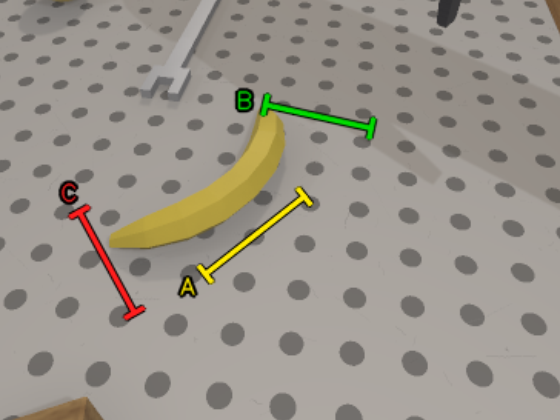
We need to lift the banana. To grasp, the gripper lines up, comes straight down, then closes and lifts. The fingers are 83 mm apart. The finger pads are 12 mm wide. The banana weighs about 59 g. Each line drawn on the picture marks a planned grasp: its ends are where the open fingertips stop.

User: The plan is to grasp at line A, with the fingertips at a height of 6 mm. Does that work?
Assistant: No
